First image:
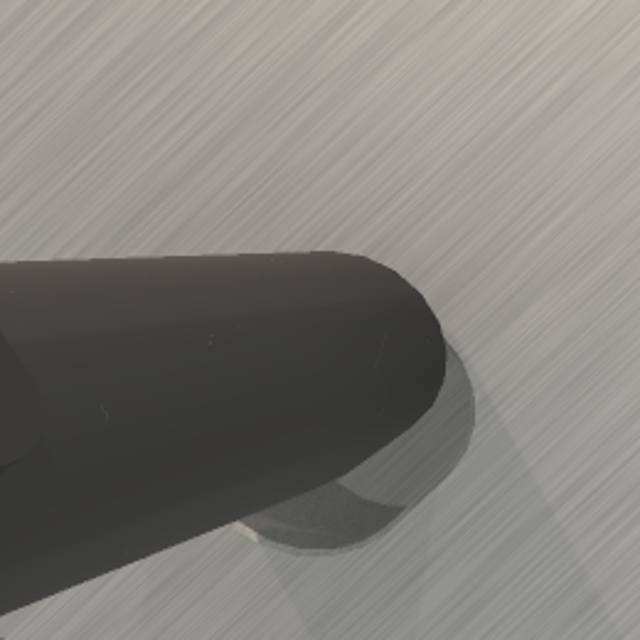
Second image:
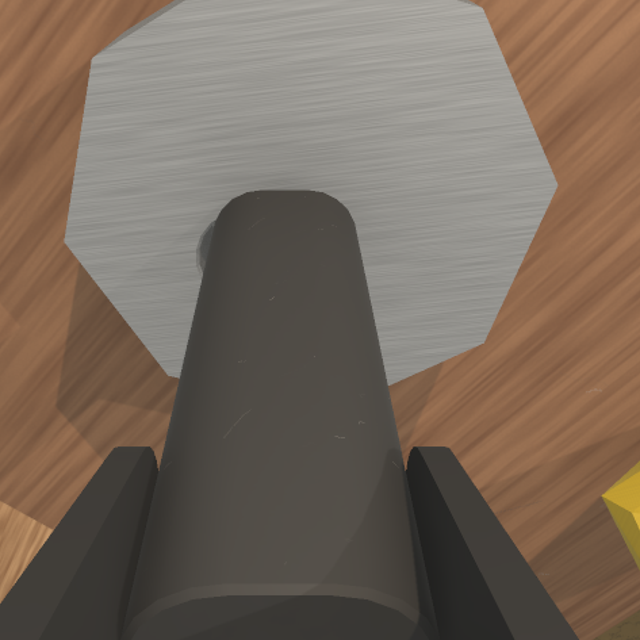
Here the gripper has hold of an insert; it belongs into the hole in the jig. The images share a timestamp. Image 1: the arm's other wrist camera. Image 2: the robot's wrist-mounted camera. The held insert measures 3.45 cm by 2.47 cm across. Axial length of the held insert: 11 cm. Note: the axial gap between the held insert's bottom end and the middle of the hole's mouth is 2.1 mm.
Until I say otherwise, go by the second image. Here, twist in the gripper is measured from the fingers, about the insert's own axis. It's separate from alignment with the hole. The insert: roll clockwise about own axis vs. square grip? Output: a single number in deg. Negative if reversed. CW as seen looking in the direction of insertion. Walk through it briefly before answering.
Across its leading end, its midline runs from [217, 236] to [352, 236]
Square in the fingers, that would run from [217, 236] to [352, 236]
So it's rolled about 0°
So: 0
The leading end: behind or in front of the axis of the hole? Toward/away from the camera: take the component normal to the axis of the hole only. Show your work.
The second image: leading end at [284, 236], hole at [270, 257]
The first image: leading end at [312, 372], hole at [334, 428]
Let g be the gap along the axis, d the offset away from the second image's camera, and s the offset to the right in the second image
s ≈ 3.4 mm
In the second image it looks -5.3 mm out along the axis: 0.44 g + 0.9 d - 0.02 s = -5.3
In the first image it looks -0.4 mm out along the axis: 0.41 g - 0.24 d - 0.88 s = -0.4
Solving: g = 2.3 mm, d = -6.9 mm
So: In front
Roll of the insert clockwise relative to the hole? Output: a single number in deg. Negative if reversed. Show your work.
Across its leading end, its midline runs from [217, 236] to [352, 236]
Matched to the hole, that would run from [218, 244] to [351, 229]
So it's rolled about 7° clockwise
So: +7
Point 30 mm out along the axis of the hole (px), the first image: [209, 468]
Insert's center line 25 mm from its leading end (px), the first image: [204, 396]
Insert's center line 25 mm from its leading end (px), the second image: [284, 286]
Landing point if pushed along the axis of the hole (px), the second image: [284, 233]
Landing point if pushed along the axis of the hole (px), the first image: [319, 370]
